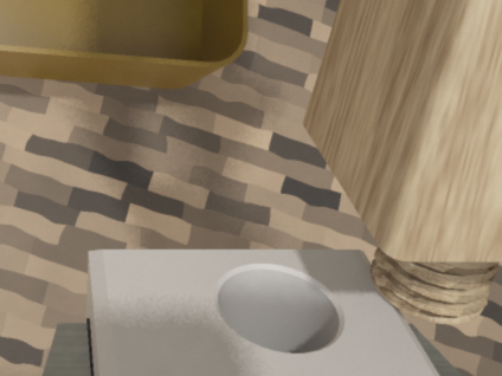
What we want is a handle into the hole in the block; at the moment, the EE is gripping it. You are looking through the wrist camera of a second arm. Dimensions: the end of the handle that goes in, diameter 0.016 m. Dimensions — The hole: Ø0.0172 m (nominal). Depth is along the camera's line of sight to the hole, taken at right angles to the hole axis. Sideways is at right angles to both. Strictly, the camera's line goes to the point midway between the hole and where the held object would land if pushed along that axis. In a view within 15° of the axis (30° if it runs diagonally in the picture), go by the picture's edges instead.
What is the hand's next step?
Shift the handle 19 mm left and 14 mm towards the camera. Then slide it straight in.
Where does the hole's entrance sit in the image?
(277, 305)
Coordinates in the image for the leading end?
(425, 287)
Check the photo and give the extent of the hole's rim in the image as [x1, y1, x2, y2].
[218, 266, 340, 349]
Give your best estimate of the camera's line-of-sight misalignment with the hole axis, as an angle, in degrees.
49°
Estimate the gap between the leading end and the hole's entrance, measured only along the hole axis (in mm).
0 mm
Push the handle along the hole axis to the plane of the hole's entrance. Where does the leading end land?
(424, 289)
